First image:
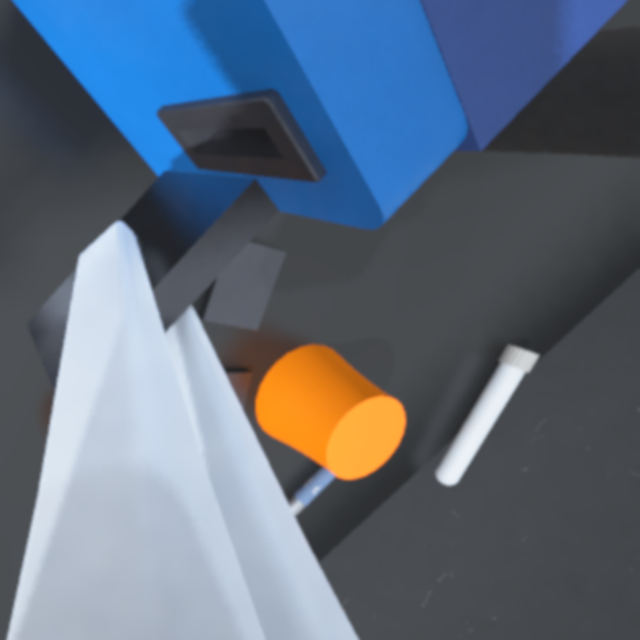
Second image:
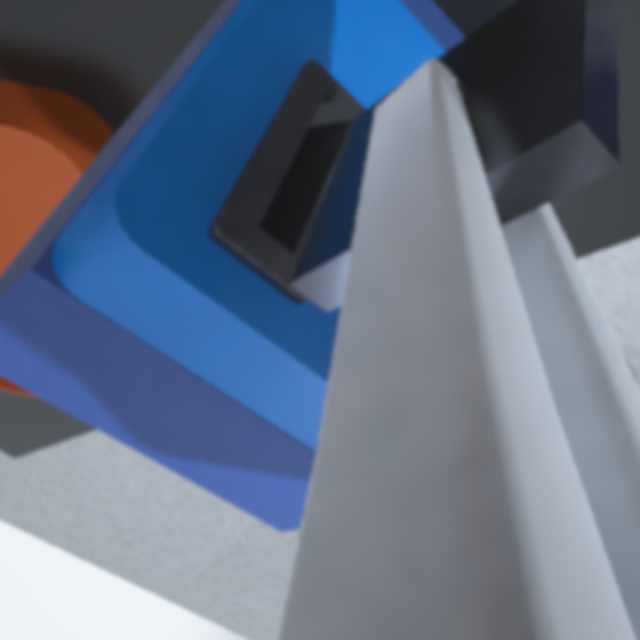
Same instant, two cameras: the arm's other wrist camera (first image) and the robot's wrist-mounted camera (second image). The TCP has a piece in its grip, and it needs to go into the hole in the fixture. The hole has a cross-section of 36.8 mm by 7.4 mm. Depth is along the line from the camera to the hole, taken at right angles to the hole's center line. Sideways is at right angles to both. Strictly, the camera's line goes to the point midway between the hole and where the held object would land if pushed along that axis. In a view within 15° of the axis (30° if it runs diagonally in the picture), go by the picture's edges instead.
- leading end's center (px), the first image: (213, 186)
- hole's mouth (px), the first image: (223, 143)
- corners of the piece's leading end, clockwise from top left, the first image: (164, 169), (256, 177), (279, 209), (184, 192)
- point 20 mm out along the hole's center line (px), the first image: (160, 211)
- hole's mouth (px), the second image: (311, 166)
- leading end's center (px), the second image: (342, 205)
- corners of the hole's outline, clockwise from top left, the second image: (326, 93), (353, 119), (293, 254), (258, 226)
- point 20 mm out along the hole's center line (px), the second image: (389, 113)
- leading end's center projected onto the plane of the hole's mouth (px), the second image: (290, 236)
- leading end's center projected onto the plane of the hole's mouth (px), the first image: (260, 135)
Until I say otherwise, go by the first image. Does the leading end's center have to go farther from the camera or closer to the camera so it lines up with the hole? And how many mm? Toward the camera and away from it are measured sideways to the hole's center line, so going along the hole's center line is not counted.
farther, 15 mm
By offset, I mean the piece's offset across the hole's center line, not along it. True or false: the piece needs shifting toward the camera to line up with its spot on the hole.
False
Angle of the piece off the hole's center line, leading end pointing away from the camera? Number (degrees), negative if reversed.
0
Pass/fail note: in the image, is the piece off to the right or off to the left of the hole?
Off to the right
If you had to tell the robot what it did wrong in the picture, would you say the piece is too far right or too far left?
I'd say it's too far right.
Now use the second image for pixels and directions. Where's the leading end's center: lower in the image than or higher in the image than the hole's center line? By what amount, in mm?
lower, 8 mm
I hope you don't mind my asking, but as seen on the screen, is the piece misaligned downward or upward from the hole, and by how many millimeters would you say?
Downward, 8 mm
